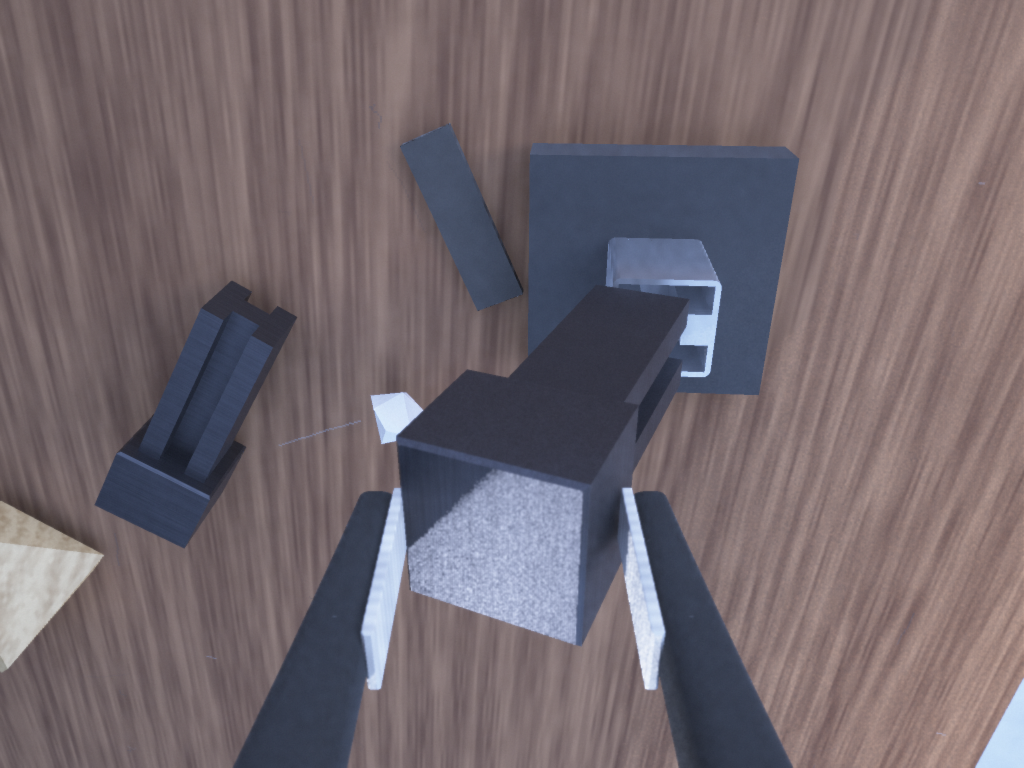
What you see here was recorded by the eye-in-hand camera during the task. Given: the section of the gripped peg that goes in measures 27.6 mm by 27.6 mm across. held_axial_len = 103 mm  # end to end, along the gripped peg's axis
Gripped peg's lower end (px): [638, 335]
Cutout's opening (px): [662, 329]
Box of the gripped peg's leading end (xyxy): [592, 284, 688, 384]
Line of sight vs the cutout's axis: 24.7°
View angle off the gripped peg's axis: 28.3°
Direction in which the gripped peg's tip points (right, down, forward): [0.41, -0.45, 0.80]
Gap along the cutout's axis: 6.1 mm
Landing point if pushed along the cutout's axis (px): [637, 326]
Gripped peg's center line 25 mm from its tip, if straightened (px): [644, 373]
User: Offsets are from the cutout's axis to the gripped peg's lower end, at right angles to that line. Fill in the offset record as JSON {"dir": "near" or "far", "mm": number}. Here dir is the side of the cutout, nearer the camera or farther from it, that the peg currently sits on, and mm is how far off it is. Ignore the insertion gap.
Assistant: {"dir": "near", "mm": 2.5}
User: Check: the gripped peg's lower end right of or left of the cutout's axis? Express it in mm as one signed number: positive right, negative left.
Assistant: -7.4
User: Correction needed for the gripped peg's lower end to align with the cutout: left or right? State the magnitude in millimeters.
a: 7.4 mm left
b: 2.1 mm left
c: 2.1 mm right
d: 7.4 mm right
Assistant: d
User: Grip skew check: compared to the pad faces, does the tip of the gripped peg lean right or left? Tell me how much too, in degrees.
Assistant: 24.0° right
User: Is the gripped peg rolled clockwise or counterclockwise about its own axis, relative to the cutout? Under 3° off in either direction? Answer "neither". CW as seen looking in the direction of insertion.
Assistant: neither
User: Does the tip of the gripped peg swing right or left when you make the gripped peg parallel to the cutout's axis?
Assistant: Left
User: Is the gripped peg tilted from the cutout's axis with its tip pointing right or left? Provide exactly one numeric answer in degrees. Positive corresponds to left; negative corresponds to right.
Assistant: -19.3
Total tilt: 19.8°
